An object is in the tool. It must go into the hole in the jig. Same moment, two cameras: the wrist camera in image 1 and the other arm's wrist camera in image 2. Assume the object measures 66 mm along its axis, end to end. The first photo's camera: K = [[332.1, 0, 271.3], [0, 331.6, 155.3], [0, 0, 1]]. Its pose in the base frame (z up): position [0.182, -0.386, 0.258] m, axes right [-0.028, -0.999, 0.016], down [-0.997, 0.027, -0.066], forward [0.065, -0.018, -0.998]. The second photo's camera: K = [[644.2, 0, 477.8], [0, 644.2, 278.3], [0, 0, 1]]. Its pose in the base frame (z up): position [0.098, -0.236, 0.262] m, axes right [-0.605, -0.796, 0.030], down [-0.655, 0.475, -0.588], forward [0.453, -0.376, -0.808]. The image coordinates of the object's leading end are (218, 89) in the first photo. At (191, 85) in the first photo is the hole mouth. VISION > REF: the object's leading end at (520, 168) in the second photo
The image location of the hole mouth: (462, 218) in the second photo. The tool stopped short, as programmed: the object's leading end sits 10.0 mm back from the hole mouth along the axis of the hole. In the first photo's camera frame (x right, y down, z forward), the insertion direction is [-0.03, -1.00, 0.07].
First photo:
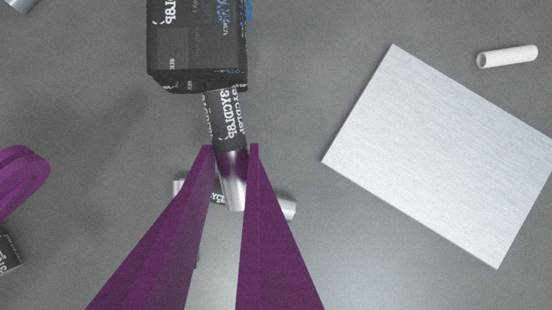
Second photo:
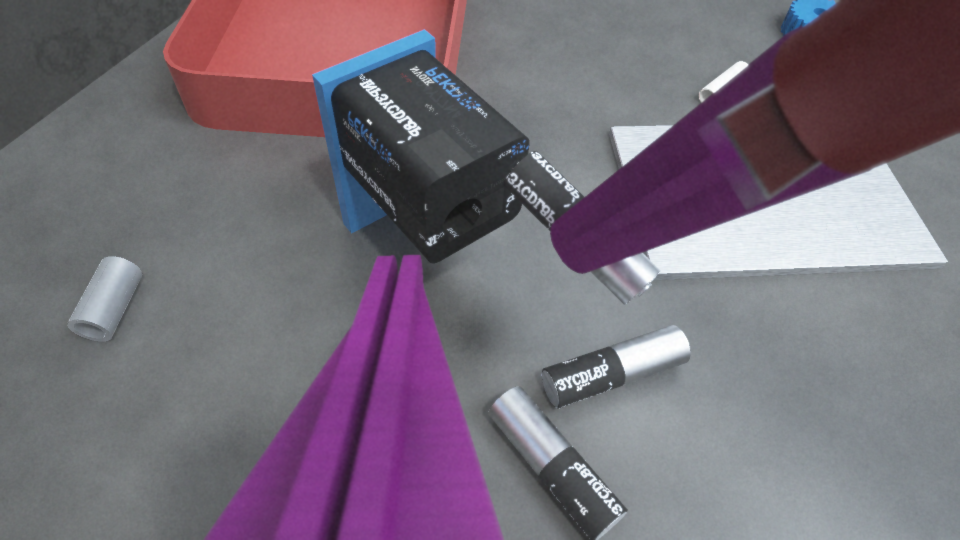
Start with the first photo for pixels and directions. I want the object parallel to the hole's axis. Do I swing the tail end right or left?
Left
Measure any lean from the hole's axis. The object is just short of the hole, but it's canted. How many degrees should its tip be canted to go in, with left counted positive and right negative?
-11°
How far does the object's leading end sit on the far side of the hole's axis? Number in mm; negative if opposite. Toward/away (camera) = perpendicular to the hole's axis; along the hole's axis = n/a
-28.3
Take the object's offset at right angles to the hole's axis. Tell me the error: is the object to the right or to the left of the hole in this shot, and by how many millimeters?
To the right, 15.0 millimeters
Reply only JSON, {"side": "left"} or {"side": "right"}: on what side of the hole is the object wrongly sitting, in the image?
{"side": "right"}
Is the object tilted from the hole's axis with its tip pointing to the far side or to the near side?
Near side
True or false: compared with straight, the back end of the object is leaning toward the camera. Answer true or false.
false
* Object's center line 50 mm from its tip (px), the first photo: (237, 180)
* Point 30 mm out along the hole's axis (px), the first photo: (192, 134)
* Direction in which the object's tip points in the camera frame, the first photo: [-0.17, -0.96, -0.21]
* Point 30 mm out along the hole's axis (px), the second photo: (508, 265)
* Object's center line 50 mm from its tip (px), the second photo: (613, 259)
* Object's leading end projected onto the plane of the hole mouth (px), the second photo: (503, 153)
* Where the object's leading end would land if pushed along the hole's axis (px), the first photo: (218, 70)
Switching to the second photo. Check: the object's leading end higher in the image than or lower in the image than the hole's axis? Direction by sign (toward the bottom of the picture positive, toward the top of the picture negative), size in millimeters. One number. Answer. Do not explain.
-30.1
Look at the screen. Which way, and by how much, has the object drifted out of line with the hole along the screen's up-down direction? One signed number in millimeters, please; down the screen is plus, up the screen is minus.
-30.1 mm
